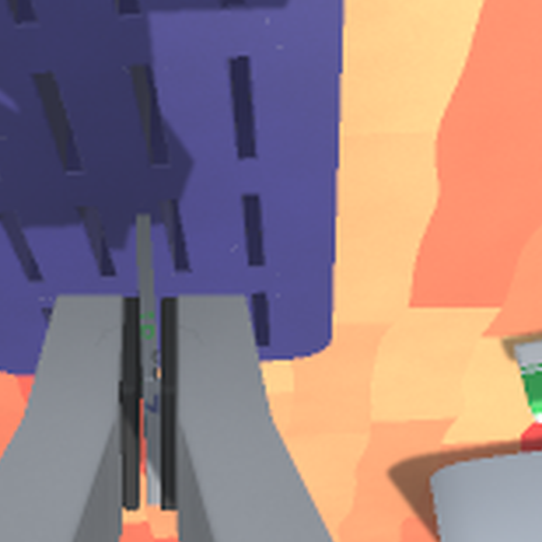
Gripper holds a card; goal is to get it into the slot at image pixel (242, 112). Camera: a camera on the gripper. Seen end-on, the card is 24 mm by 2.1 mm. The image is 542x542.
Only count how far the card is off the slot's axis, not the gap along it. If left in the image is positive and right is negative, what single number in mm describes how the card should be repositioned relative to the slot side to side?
-15.4 mm
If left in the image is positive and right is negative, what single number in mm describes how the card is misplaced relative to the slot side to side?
+15.4 mm
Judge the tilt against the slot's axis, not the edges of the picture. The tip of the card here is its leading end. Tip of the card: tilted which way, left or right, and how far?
3° to the left
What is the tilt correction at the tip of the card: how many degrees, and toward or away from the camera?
21° toward the camera
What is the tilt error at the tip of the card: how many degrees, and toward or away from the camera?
21° away from the camera
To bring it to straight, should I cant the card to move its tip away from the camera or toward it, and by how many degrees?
Tip toward the camera, 21°
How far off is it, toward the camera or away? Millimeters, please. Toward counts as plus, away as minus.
-30.9 mm
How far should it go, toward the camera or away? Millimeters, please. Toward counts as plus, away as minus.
+30.9 mm
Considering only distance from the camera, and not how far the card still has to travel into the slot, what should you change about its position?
Move it closer to the camera
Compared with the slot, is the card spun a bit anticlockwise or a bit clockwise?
clockwise
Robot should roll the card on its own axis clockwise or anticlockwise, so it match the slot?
anticlockwise
